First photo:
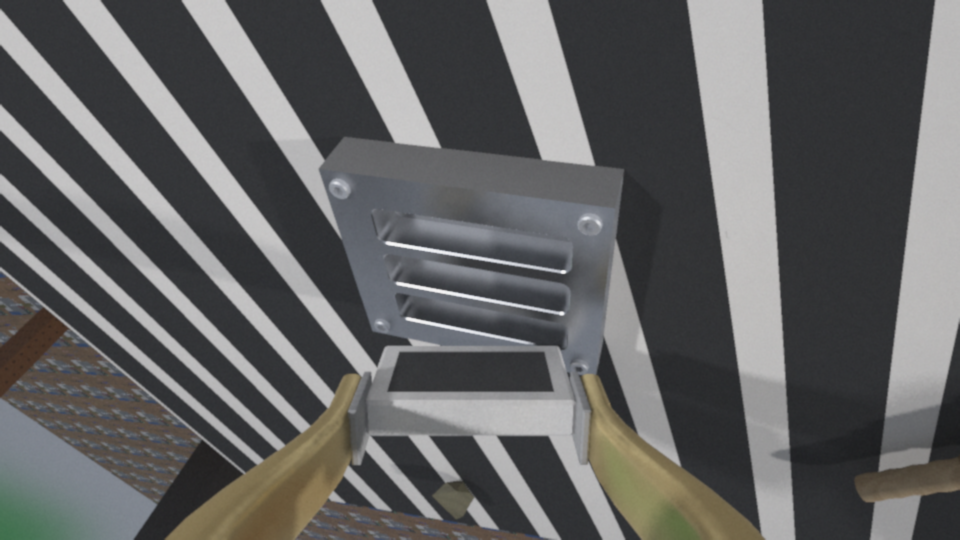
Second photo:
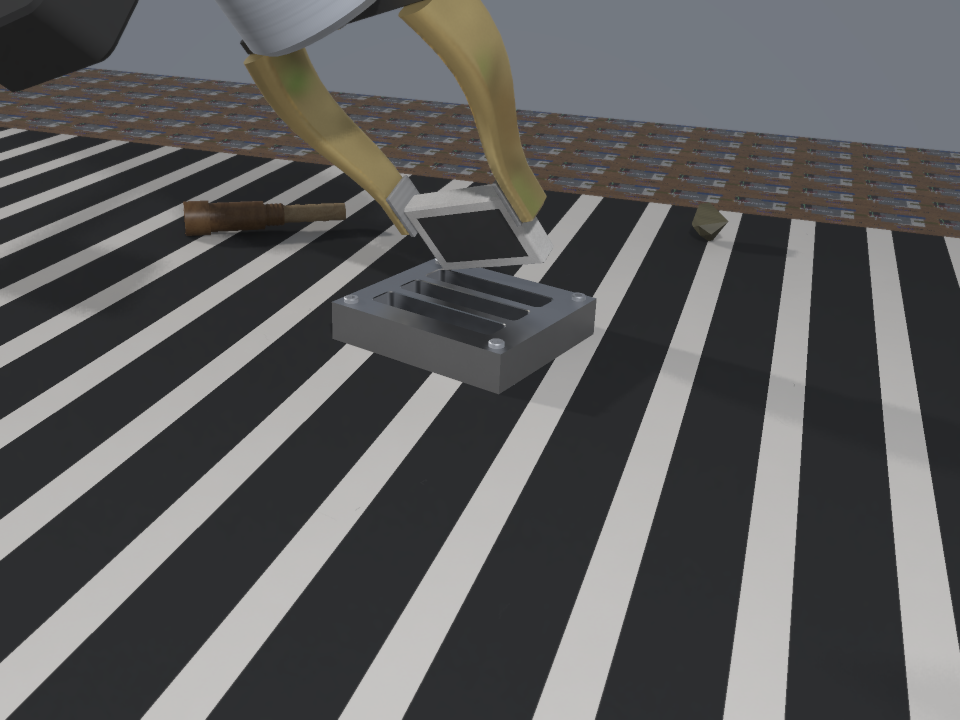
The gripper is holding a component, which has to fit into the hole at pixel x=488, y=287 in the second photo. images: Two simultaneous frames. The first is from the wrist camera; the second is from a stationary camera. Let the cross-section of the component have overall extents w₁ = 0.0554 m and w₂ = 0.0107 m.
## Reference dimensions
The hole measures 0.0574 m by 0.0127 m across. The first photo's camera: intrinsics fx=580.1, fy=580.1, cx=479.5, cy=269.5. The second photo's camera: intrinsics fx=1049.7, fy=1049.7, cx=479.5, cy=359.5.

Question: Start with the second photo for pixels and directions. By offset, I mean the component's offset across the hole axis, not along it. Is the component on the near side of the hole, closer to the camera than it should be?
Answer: No
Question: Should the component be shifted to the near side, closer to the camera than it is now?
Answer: Yes
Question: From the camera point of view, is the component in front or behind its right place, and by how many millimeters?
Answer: Behind, 6.4 mm
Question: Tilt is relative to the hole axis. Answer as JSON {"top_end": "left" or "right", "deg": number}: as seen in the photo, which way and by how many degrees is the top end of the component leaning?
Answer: {"top_end": "left", "deg": 30}
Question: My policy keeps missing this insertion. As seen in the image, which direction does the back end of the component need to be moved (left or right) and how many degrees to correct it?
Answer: Right, 30 degrees
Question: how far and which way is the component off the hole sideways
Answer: 3.6 mm right
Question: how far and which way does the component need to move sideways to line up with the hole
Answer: 3.6 mm left
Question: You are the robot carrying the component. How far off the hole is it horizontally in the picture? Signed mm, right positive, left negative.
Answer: +3.6 mm
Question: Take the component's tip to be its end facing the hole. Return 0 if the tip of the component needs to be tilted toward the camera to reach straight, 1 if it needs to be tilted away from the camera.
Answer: 0
